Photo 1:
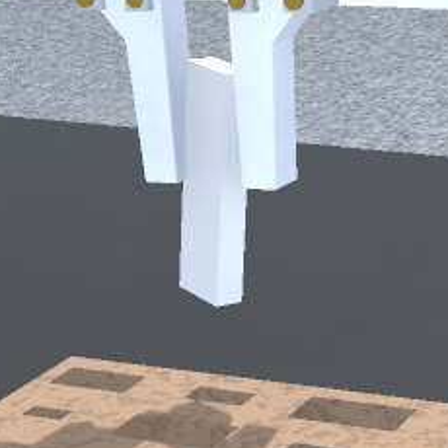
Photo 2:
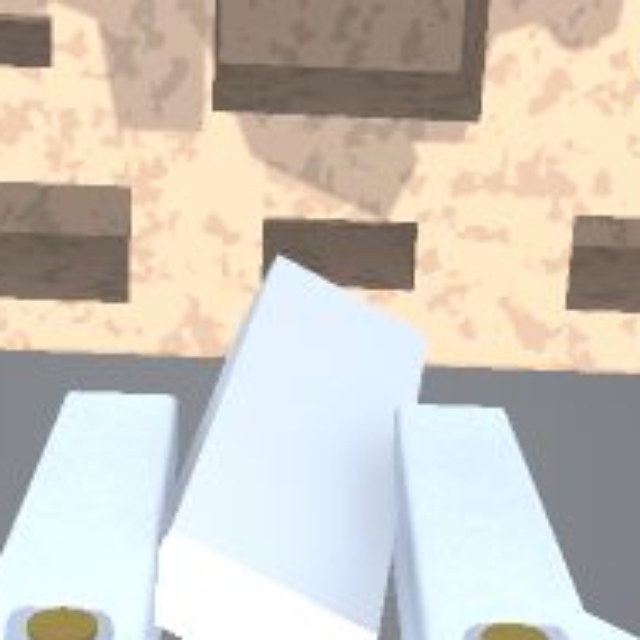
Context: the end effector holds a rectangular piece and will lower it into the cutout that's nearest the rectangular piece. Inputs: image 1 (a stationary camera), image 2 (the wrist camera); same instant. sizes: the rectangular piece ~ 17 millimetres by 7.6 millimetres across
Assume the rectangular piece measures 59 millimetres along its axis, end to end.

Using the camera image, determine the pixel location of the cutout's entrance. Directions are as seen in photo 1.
[219, 396]

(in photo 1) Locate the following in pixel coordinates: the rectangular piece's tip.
[210, 293]

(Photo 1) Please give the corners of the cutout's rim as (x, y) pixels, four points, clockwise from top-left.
[183, 398], [199, 386], [256, 393], [241, 405]

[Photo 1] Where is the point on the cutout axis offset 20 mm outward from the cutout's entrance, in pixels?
[212, 324]

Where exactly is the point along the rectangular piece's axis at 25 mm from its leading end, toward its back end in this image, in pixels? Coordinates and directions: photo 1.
[213, 200]

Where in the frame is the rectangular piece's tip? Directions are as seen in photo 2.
[335, 325]

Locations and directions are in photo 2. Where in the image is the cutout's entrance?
[339, 253]

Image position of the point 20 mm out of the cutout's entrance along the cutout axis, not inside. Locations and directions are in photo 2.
[344, 309]

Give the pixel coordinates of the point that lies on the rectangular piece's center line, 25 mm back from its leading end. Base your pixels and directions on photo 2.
[306, 428]

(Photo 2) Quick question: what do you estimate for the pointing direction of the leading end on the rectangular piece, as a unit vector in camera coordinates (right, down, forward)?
[0.12, -0.43, 0.89]

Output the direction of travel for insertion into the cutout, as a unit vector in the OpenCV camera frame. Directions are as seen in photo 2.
[-0.01, -0.39, 0.92]

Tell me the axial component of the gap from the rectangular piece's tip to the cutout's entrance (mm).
29

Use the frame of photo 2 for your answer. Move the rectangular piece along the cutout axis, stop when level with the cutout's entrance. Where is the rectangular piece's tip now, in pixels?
[329, 244]

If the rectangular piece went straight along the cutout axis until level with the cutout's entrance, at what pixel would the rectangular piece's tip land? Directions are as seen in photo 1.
[221, 398]

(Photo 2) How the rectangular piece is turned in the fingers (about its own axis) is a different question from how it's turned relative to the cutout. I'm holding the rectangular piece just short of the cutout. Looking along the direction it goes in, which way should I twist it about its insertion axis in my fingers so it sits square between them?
Counterclockwise

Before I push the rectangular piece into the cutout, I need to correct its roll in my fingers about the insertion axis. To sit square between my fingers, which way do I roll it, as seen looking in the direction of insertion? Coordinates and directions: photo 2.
Counterclockwise

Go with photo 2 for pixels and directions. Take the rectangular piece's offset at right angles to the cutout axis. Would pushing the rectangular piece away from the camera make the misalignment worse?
No

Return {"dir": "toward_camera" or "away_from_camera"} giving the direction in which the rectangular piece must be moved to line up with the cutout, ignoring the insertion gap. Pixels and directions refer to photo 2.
{"dir": "away_from_camera"}

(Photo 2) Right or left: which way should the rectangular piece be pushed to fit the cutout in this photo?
It should be pushed to the right.

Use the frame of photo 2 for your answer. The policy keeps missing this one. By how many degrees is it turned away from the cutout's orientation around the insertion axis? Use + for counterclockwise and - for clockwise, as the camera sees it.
-25°

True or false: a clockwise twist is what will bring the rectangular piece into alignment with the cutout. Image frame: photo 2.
False

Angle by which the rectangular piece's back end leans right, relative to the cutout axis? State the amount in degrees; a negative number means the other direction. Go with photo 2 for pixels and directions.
-8

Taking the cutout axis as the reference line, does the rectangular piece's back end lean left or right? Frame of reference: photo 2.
left

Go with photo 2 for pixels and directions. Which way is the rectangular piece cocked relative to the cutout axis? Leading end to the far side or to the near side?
near side

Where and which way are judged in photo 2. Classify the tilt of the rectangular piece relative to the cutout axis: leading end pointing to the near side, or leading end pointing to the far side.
near side

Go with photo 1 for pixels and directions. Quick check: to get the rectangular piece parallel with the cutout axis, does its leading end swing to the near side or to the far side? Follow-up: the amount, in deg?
1° to the near side

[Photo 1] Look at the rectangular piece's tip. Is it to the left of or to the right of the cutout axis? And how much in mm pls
0 mm

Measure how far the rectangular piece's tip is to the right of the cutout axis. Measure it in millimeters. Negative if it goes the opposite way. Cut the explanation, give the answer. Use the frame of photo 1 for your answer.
0

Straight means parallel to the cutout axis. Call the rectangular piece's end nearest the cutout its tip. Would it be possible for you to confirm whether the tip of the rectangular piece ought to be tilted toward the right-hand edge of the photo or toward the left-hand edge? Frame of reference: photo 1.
It ought to be tilted toward the right-hand edge.

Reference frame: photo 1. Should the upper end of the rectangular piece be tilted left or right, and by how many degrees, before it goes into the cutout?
Left, 8 degrees
